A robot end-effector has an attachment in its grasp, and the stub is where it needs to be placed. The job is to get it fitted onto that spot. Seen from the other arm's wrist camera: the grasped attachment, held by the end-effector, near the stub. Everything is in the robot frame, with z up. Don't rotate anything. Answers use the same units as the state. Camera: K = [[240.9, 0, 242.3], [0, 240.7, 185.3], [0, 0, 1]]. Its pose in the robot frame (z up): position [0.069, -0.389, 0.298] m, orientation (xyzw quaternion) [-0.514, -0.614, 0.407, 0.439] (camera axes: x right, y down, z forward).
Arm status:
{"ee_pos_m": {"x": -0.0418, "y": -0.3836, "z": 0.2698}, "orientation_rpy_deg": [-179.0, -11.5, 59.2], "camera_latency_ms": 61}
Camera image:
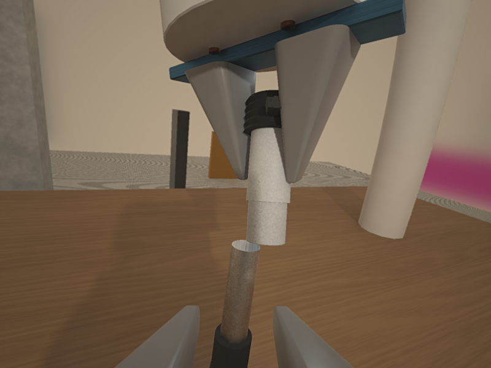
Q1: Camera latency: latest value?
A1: 61 ms
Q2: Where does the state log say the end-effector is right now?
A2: {"x": -0.0418, "y": -0.3836, "z": 0.2698}
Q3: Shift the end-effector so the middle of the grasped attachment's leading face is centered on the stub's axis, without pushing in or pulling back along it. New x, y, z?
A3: {"x": -0.0404, "y": -0.3921, "z": 0.2700}
